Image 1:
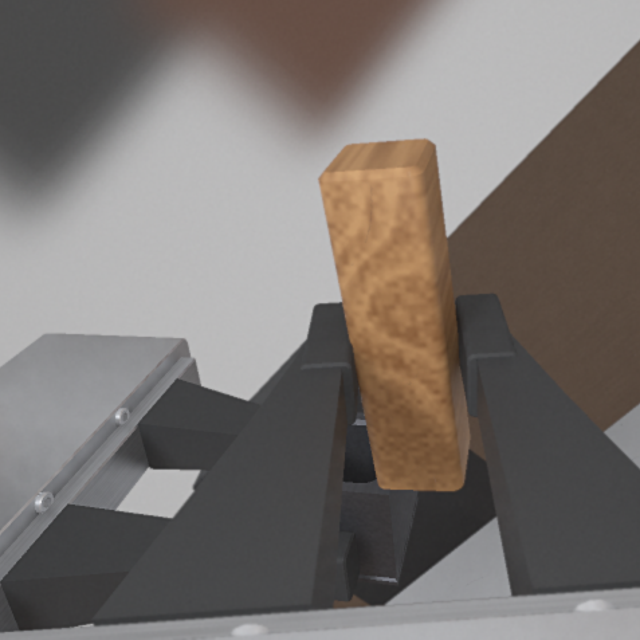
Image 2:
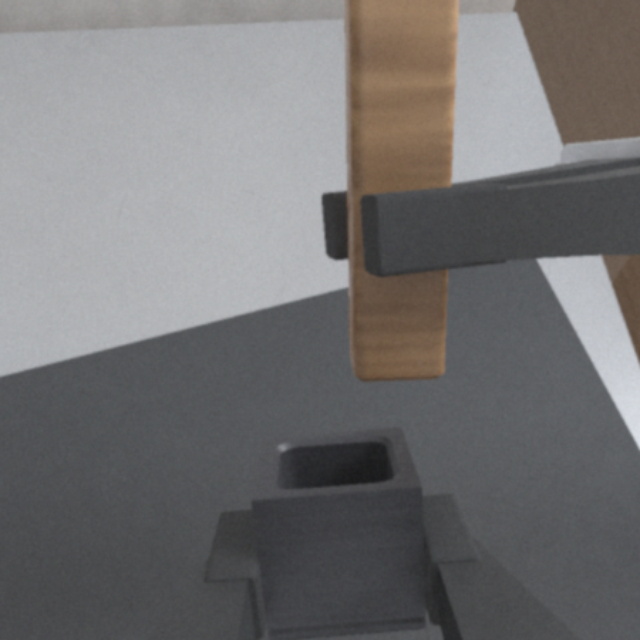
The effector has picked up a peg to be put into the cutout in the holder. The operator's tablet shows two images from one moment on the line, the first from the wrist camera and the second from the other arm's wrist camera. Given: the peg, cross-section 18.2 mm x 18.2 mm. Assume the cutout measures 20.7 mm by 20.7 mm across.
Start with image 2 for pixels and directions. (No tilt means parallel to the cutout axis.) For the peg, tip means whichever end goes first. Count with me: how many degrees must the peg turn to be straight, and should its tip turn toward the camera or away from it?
3 degrees, toward the camera.
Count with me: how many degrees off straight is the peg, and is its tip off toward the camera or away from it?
3 degrees, away from the camera.
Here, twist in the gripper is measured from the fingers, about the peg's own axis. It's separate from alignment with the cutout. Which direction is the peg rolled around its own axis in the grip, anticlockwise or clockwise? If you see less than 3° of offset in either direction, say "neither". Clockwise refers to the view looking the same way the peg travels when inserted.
clockwise
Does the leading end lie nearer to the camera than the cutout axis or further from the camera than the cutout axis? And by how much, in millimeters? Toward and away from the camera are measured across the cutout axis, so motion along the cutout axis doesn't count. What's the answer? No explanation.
further, 23.9 mm
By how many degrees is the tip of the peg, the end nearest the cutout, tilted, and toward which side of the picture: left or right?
3° to the left
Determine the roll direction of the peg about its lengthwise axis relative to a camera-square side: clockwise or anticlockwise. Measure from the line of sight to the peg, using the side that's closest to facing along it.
anticlockwise
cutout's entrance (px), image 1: (345, 448)
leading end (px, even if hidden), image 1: (426, 462)
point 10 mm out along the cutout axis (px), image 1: (341, 414)
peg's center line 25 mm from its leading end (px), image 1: (411, 366)
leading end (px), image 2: (395, 367)
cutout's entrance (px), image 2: (334, 460)
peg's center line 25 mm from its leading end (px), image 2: (396, 246)
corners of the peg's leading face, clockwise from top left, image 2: (354, 357), (426, 354), (438, 379), (360, 382)
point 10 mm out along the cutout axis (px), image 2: (330, 408)
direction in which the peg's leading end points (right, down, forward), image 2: [0.02, 0.91, 0.41]
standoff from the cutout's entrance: 10.0 mm
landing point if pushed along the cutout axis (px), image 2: (396, 412)
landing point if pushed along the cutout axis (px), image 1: (428, 498)
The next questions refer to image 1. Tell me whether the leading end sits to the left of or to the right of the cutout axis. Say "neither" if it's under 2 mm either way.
right
